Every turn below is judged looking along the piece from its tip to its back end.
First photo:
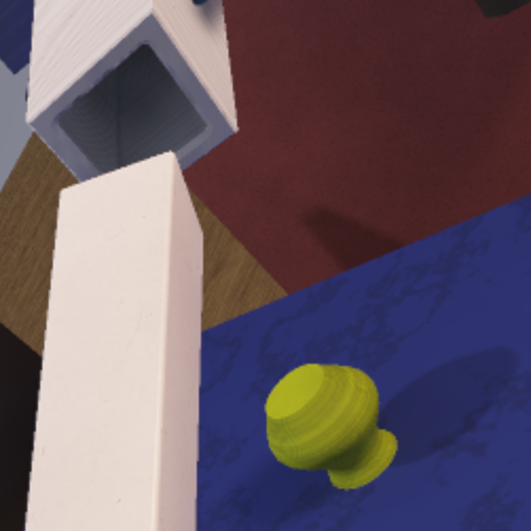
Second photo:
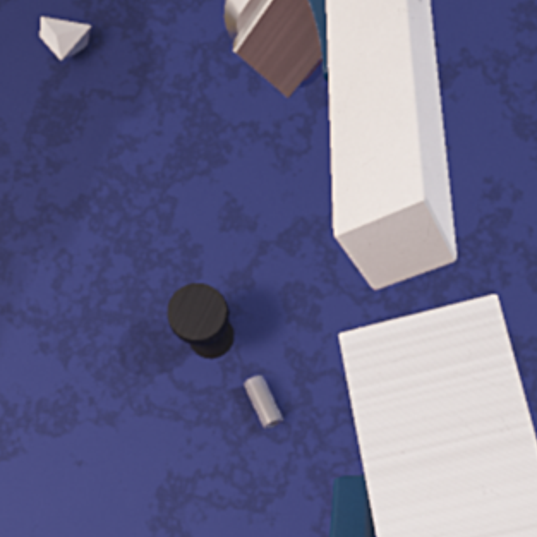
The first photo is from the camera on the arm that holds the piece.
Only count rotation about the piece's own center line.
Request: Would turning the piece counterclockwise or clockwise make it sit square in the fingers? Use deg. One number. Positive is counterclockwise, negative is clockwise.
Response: 20

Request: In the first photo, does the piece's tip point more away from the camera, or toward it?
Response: Away

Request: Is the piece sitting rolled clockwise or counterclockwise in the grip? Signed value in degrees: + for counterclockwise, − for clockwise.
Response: -20
